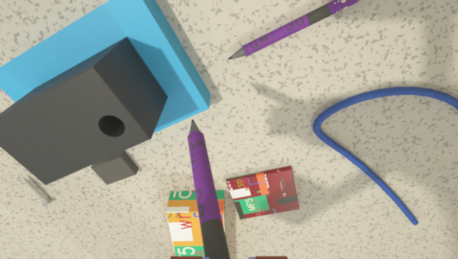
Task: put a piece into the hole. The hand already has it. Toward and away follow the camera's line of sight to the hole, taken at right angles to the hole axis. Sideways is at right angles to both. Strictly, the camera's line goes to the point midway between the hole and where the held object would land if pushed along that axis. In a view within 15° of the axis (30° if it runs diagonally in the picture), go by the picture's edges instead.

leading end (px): [192, 120]
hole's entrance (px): [111, 126]
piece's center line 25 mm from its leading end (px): [200, 160]
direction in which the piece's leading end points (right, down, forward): [-0.21, -0.65, 0.73]
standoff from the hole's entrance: 3.0 mm
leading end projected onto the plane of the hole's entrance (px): [193, 116]
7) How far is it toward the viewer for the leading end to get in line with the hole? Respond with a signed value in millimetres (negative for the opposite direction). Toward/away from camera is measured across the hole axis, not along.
-22.8
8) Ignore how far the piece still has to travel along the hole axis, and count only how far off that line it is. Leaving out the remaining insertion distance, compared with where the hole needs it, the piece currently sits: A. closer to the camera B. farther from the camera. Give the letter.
A
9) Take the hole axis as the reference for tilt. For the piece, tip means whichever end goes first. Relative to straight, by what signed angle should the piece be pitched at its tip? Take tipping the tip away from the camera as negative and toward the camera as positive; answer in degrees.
-2°
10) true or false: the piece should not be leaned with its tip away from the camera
false
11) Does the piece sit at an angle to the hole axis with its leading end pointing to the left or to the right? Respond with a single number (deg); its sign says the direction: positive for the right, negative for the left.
-15
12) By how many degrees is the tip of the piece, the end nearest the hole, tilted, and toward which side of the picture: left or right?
15° to the left
